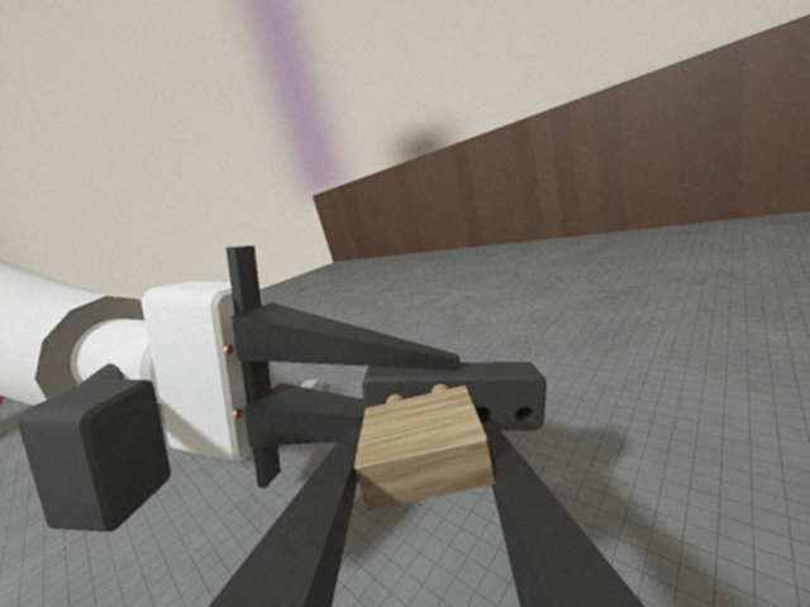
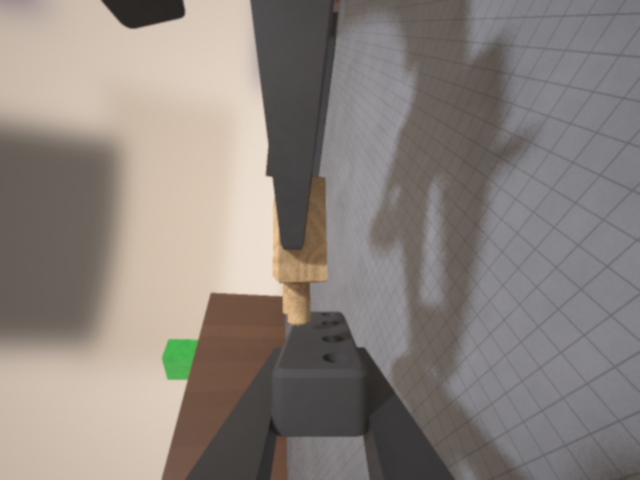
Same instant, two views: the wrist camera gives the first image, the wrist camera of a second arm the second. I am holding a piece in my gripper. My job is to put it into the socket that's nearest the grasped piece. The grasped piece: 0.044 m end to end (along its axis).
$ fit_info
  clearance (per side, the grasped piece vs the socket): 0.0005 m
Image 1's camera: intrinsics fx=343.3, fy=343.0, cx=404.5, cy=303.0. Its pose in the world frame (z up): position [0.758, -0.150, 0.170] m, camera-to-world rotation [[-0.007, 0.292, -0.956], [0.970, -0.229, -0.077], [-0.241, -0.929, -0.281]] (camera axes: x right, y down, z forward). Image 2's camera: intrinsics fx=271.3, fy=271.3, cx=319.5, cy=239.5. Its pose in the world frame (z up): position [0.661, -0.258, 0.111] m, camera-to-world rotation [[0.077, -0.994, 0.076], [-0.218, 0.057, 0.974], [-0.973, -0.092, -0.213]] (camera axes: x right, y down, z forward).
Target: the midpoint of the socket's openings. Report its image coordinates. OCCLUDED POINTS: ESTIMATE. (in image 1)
(406, 416)
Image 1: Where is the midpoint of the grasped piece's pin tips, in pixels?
(418, 397)
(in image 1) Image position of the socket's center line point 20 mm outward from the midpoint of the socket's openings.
(405, 445)
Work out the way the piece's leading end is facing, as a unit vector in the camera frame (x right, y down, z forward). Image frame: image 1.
[-0.01, -0.20, 0.98]
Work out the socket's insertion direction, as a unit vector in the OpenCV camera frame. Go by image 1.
[0.03, -0.22, 0.98]
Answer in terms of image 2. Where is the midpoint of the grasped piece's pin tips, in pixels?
(295, 317)
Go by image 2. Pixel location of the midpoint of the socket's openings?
(334, 347)
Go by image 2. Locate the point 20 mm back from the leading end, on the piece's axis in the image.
(295, 259)
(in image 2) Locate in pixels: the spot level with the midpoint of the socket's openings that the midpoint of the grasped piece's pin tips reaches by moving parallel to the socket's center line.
(295, 342)
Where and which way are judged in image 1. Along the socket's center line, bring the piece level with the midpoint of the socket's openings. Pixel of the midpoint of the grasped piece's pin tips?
(417, 387)
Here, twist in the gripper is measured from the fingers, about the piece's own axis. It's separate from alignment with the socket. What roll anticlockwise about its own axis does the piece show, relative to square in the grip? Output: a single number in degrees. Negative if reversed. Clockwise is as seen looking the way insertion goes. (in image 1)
+12
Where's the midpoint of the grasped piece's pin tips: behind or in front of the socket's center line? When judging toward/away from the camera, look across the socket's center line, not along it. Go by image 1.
In front
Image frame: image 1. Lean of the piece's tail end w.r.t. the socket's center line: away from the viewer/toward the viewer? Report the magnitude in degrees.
Toward, 1°
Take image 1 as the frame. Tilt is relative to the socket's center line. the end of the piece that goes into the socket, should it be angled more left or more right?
right
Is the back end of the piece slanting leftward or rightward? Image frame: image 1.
It slants rightward.
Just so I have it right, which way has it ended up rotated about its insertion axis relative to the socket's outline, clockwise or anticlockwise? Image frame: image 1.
Anticlockwise
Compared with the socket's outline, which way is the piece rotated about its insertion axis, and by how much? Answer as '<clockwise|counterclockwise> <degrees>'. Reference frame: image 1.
counterclockwise 12
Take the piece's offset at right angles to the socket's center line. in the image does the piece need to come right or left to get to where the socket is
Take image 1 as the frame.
left
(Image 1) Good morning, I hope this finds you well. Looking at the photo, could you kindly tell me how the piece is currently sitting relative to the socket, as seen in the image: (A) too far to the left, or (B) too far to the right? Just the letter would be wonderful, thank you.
B
